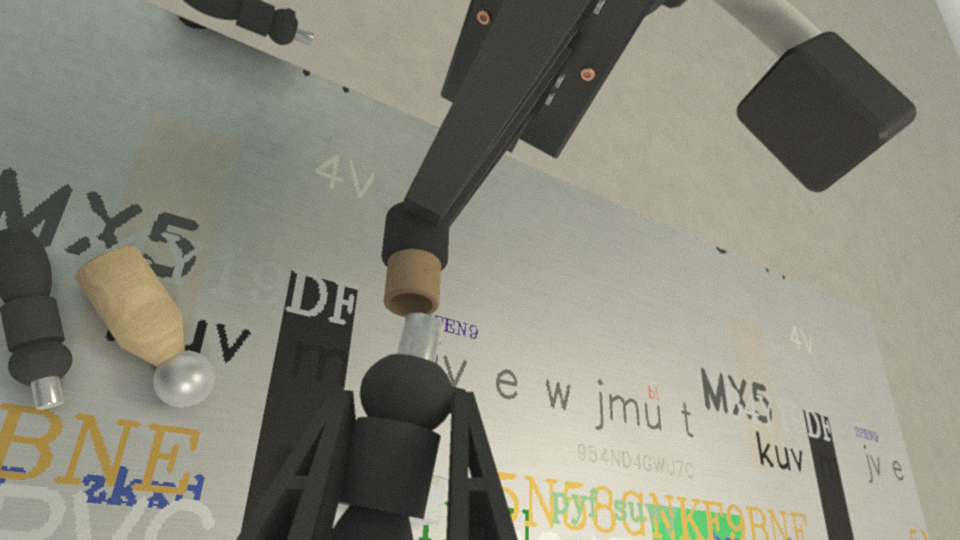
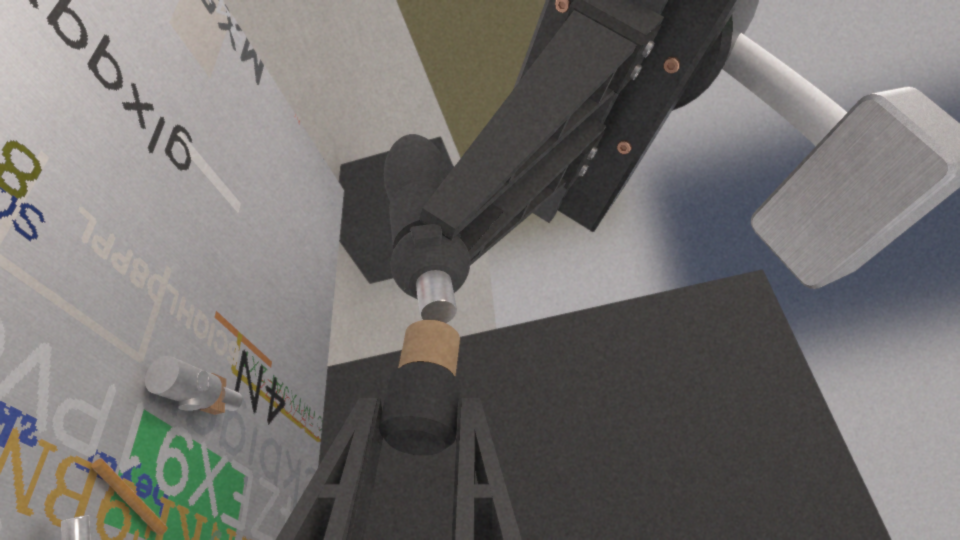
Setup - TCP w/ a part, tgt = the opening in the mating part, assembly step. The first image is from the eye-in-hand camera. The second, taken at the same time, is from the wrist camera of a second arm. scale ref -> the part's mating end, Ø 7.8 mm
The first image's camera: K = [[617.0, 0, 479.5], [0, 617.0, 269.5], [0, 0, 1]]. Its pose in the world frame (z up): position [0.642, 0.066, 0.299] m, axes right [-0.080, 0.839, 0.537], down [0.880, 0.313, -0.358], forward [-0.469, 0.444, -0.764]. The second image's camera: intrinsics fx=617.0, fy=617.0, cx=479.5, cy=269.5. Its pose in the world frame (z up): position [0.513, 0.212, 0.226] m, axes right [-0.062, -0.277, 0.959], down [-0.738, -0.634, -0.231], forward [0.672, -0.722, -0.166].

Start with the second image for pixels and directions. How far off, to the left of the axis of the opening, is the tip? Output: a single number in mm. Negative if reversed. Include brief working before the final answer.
Tip at [438, 313], opening at [432, 334]
Gap along the axis ≈ 3.6 mm
Pushed straight in, it lands at [436, 327]
Its miss has a component of 2.4 px to the right
Scale that way ≈ 4.84 px/mm
Offset = 2.4 / 4.84 = 0.5 mm
Answer: -0.5
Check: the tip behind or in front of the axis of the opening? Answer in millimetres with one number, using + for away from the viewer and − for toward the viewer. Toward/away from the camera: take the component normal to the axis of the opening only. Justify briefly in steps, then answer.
The second image: tip at [438, 313], opening at [432, 334]
The first image: tip at [424, 320], opening at [411, 304]
Let g be the gap along the axis, d the offset away from the second image's camera, and s the offset to the right in the second image
s ≈ 0.5 mm
In the second image it looks 4.6 mm out along the axis: 0.84 g - 0.55 d = 4.6
In the first image it looks 2.9 mm across the axis (right is positive): -1.0 d + 0.02 s = 2.9
Solving: g = 3.6 mm, d = -2.9 mm
Answer: -2.9
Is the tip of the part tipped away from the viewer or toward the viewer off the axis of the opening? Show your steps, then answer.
Tip at [438, 313]
50 mm back along its center line: [416, 177]
If it were straight, that would be at [462, 157]
The difference has a component of 21.9 px away from the viewer
At about 2.87 px/mm, that's 21.9 / 2.87 = 7.6 mm
Its rear end leans asin(7.6 / 50) = 9° that way, so its tip points toward the viewer
Answer: Toward
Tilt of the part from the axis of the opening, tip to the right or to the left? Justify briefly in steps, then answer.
Tip at [438, 313]
50 mm back along its center line: [416, 177]
If it were straight, that would be at [462, 157]
The difference has a component of 42.9 px to the left
At about 3.8 px/mm, that's 42.9 / 3.8 = 11.3 mm
Its rear end leans asin(11.3 / 50) = 13° that way, so its tip points to the right
Answer: Right
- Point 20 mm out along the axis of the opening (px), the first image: [404, 395]
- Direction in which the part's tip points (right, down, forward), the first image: [0.18, -0.90, 0.39]
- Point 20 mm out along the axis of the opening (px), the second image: [444, 262]
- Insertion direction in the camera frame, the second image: [-0.08, 0.76, -0.64]
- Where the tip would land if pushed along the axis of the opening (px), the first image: [425, 304]
